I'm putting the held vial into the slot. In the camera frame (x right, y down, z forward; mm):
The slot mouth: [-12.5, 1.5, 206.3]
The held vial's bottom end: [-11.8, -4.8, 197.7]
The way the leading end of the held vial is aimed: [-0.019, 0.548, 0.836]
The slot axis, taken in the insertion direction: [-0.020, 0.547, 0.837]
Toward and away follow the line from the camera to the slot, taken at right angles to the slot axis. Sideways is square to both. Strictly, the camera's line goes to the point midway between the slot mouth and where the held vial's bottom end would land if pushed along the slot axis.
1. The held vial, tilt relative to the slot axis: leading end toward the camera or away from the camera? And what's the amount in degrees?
0°
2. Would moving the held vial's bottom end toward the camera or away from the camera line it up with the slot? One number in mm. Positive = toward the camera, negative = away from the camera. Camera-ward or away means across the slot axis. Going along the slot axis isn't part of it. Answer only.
1
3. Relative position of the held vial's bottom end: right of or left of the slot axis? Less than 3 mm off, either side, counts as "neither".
neither
